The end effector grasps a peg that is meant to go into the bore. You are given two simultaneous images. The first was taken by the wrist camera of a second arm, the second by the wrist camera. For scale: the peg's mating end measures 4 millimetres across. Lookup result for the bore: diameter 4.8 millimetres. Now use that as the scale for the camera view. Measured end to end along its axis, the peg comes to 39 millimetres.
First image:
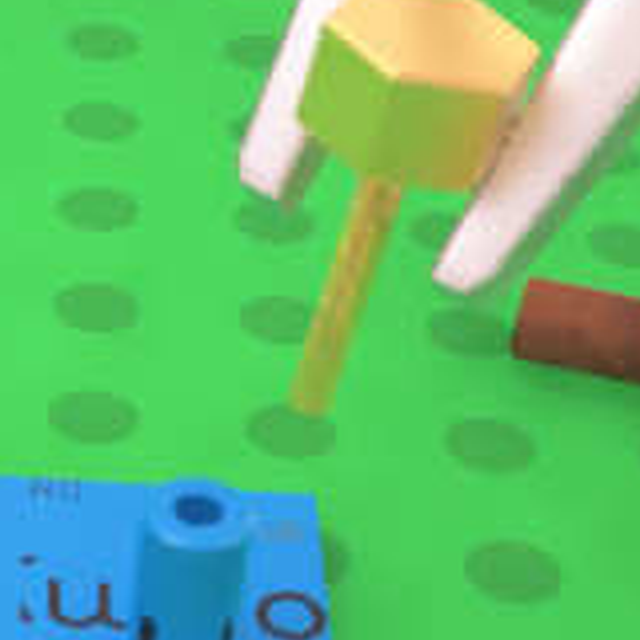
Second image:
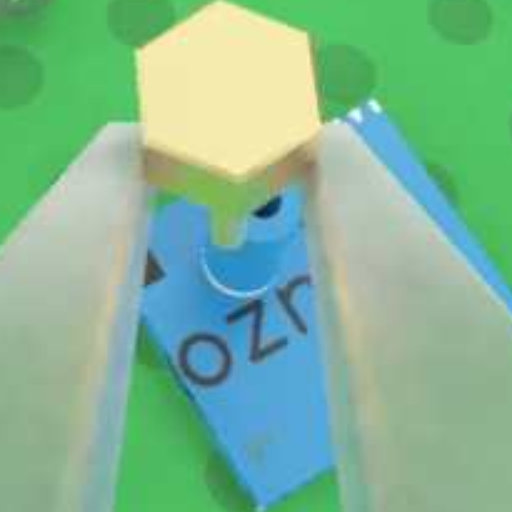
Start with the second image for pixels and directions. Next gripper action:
Tilt the peg's back end 6 degrees to the right and 5 degrees away from the viewer, pivoting on its tip. Shift the peg 2.5 mm to the right and 9.9 mm away from the viewer. Then guide it straight in.
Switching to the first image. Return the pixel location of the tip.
(309, 402)
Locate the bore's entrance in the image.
(198, 510)
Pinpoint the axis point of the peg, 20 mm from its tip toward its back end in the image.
(370, 220)
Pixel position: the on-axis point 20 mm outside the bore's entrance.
(222, 330)
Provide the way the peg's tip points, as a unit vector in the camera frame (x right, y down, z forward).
[-0.17, 0.75, 0.64]
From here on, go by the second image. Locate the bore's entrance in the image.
(262, 200)
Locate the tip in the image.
(228, 233)
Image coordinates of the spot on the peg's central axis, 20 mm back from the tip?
(228, 166)
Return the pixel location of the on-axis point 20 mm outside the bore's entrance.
(289, 127)
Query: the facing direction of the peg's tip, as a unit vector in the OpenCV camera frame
[0.00, 0.37, 0.93]
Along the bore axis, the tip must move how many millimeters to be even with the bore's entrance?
9.7 mm
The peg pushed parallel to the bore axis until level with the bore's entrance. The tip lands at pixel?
(218, 264)
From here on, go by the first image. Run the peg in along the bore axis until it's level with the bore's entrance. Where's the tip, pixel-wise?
(295, 486)
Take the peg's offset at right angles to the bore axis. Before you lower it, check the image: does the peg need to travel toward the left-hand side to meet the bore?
Yes
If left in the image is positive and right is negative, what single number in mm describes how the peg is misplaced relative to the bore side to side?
-8.5 mm
